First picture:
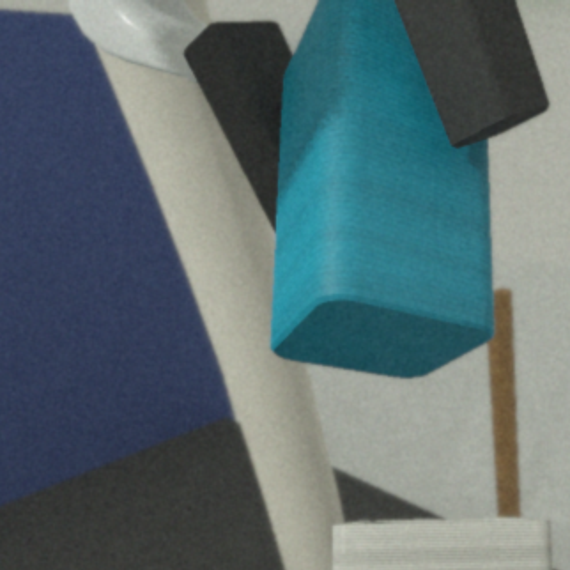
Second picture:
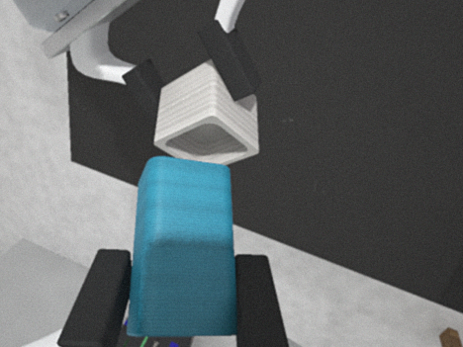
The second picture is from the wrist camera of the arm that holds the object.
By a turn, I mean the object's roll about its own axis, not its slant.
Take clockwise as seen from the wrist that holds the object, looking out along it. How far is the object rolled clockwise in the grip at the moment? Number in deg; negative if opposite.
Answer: 18
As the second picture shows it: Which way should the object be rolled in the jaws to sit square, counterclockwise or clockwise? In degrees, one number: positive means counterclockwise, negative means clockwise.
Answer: 18
